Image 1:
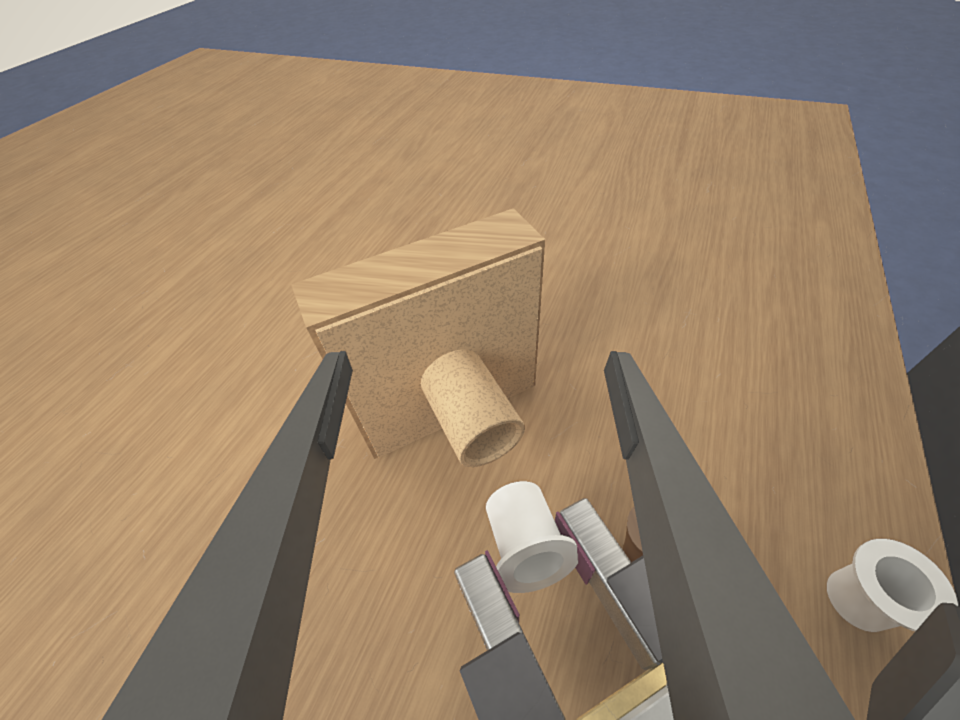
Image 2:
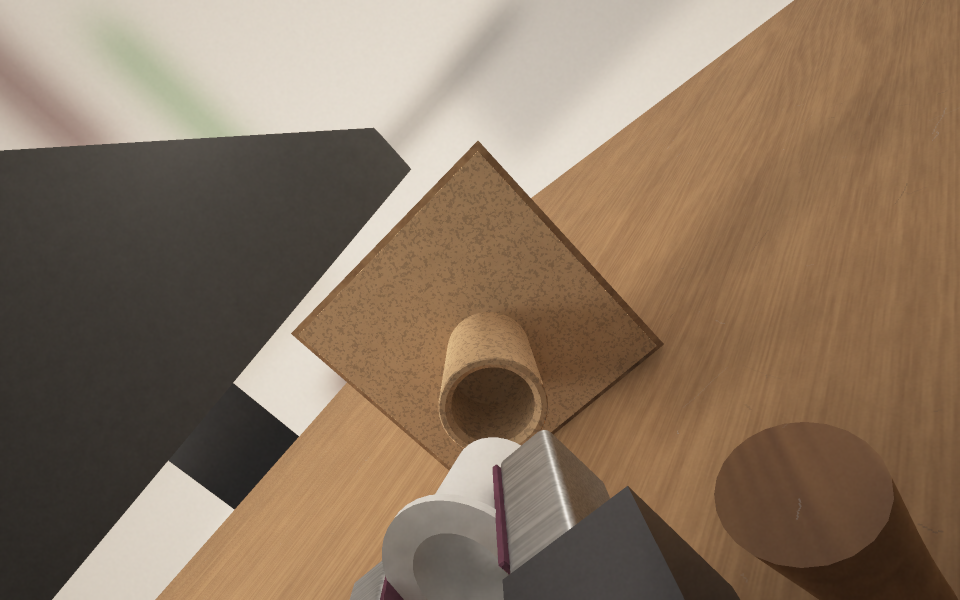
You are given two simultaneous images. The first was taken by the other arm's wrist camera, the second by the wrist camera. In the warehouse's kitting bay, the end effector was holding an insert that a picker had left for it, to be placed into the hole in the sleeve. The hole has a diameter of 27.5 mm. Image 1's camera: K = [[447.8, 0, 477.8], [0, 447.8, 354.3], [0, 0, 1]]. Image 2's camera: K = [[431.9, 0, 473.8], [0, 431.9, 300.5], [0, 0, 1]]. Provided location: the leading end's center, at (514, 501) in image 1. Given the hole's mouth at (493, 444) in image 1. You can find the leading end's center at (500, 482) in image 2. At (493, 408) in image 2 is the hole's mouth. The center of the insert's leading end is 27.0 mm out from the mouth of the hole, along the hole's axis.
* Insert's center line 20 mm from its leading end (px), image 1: (528, 540)
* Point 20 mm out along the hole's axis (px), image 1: (513, 479)
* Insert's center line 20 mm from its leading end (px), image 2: (478, 535)
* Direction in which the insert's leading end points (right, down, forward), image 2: [0.31, -0.22, 0.93]
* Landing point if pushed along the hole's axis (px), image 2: (495, 426)
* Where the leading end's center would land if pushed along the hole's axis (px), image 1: (486, 453)

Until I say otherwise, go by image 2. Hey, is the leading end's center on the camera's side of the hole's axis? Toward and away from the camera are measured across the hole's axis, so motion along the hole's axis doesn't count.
No

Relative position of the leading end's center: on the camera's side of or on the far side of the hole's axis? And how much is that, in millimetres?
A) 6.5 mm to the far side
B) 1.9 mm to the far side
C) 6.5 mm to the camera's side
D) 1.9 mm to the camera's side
A

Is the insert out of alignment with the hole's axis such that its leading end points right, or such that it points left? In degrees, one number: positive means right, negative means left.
18

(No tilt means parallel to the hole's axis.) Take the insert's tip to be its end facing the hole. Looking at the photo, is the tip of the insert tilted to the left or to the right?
To the right.

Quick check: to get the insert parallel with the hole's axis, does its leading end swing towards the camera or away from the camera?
Towards

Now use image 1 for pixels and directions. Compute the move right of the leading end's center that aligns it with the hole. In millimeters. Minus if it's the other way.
4.9

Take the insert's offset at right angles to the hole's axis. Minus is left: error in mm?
-4.9 mm

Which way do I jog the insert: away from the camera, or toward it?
toward

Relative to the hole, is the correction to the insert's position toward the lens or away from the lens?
Toward the lens
